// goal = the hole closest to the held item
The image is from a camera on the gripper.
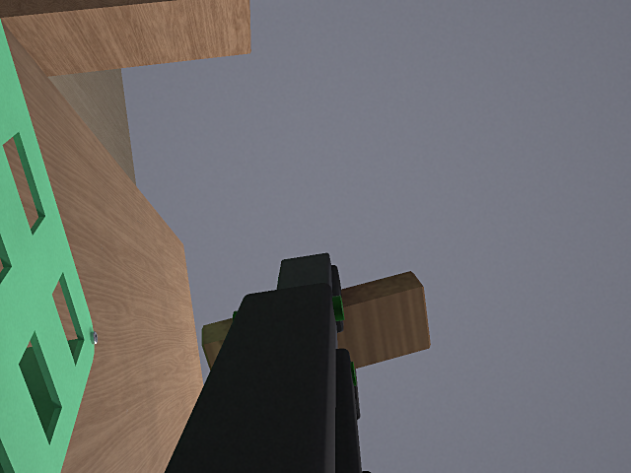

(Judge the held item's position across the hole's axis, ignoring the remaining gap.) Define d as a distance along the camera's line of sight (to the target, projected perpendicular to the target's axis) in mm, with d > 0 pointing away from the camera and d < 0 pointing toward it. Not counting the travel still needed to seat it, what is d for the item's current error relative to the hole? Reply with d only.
-3.0
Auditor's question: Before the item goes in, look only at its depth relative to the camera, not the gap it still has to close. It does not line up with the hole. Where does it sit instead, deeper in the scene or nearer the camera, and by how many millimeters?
Nearer the camera, 3.0 mm
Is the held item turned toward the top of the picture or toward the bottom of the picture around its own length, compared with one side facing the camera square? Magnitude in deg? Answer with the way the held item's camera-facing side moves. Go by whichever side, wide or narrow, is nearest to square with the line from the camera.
36° down
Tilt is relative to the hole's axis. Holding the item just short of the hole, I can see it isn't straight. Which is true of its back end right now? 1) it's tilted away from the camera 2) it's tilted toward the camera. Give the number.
2
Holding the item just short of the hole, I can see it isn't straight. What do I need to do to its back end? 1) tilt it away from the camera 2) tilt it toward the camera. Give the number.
1
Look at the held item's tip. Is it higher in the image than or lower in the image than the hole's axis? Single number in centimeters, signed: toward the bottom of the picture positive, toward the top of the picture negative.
0.24
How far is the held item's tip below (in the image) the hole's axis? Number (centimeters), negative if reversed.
0.24
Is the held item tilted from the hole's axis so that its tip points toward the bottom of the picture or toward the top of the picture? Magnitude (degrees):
5° down
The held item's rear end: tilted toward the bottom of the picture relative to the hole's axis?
No
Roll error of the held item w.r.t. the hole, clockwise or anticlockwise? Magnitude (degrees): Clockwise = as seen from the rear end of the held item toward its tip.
0°
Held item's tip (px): (211, 366)
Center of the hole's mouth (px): (42, 387)
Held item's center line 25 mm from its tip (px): (305, 340)
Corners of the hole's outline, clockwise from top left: (34, 330), (62, 407), (49, 445), (18, 364)
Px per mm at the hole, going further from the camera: 1.5
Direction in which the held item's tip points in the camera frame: [-0.97, 0.24, -0.09]
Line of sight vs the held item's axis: 82°
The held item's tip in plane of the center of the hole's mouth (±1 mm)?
No
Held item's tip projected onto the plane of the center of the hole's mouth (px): (38, 398)
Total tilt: 6°
